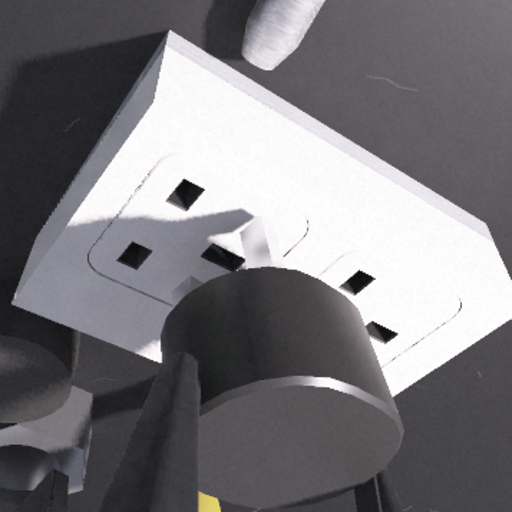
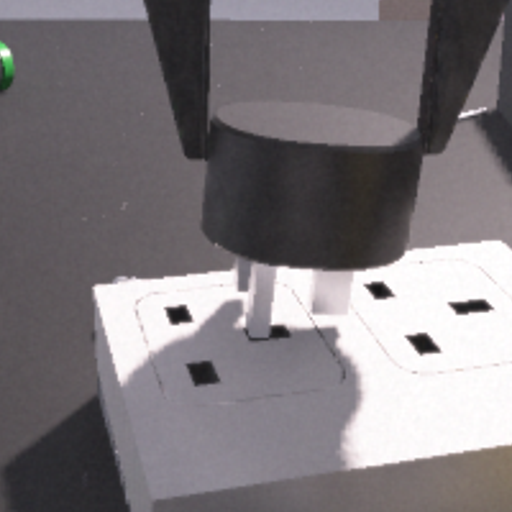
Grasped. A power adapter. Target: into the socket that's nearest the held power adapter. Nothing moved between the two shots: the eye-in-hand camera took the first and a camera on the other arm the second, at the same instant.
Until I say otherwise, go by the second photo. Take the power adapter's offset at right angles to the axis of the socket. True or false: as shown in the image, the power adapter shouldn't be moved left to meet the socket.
False

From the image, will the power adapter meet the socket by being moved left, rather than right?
Yes
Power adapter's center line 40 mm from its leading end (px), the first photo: (286, 442)
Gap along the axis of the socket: 3 mm

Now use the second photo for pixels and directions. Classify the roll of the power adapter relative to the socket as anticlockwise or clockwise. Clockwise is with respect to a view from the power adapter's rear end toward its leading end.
Clockwise
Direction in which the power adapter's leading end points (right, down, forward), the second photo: [-0.07, 0.95, 0.30]
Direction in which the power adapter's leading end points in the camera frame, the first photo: [-0.14, -0.59, 0.80]
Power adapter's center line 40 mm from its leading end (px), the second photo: (315, 131)

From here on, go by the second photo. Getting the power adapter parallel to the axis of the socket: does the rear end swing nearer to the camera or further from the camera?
Nearer
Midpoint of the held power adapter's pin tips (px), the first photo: (251, 274)
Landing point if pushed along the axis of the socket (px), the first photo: (251, 264)
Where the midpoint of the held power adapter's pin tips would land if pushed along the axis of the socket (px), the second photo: (292, 323)
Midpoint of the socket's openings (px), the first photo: (195, 244)
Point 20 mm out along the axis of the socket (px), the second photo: (236, 254)

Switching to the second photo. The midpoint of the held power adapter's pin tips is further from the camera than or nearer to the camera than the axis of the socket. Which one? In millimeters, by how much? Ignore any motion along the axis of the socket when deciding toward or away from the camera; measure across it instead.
Further, 6 mm

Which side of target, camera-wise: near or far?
Far.
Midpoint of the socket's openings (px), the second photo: (233, 336)
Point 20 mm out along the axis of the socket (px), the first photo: (189, 316)
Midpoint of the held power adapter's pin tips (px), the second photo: (293, 310)

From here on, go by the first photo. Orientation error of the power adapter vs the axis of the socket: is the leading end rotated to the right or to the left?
Left
